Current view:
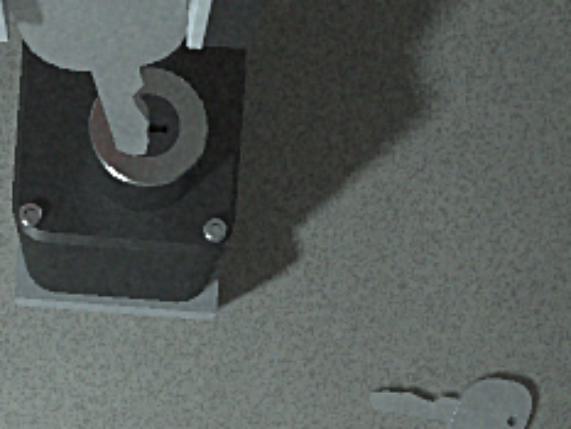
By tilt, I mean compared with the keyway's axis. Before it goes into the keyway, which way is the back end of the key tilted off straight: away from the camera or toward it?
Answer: The back end is tilted 6° toward the camera.

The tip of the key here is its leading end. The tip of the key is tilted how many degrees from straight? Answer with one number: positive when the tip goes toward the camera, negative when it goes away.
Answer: -6°

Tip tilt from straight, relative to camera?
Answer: 6° away from the camera.

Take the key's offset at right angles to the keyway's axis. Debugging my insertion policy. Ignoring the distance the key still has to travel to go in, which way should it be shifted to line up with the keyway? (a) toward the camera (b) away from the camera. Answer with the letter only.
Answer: b

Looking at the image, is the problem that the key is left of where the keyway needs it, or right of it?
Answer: It's left of it.

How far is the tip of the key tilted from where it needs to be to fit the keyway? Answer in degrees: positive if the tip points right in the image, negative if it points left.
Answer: +11°

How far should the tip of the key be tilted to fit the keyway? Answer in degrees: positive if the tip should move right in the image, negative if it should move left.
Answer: -11°
